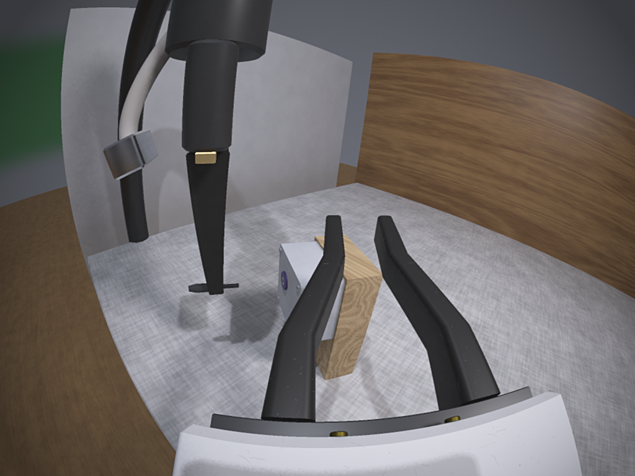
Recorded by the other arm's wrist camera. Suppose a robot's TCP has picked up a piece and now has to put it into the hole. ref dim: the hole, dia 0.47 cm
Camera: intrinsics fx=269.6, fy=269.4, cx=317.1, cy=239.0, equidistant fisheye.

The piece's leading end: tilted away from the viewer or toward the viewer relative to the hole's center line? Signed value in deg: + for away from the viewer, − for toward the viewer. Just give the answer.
0
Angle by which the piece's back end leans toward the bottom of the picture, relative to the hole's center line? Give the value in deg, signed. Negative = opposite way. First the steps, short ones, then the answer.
Leading end at (238, 285)
30 mm back along its center line: (205, 287)
If it were straight, that would be at (205, 288)
The difference has a component of 0.3 px toward the top of the picture
At about 1.15 px/mm, that's 0.3 / 1.15 = 0.3 mm
Its back end leans asin(0.3 / 30) = 1° that way, so its leading end points toward the bottom of the picture
Answer: -1
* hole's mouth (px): (282, 280)
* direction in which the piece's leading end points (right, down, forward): [0.94, -0.05, 0.34]
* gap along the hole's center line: 39.9 mm
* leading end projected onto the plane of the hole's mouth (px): (282, 281)
